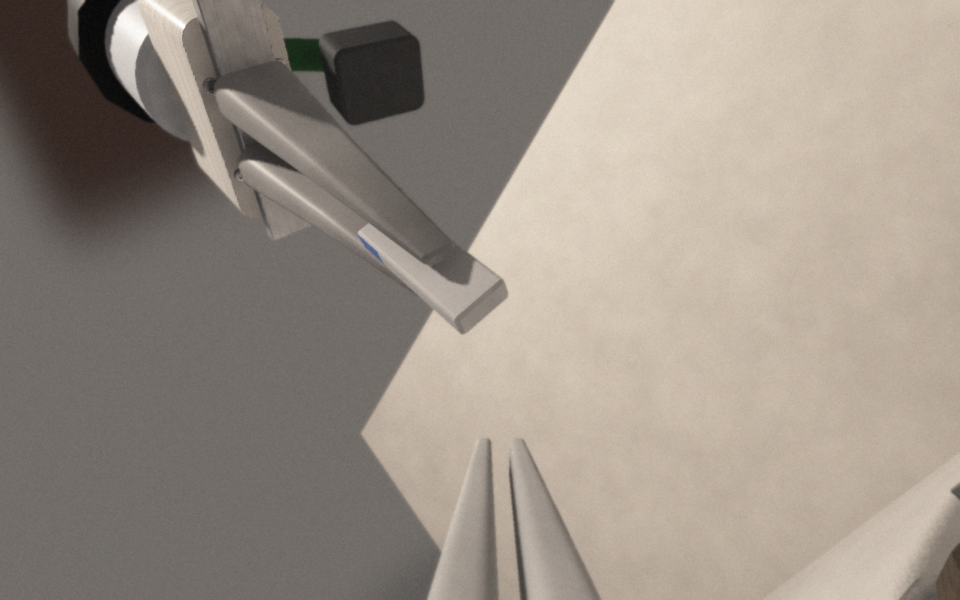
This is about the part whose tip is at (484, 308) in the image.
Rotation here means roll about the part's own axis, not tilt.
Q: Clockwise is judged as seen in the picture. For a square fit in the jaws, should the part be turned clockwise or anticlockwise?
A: Clockwise

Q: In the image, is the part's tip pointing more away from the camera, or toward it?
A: Toward
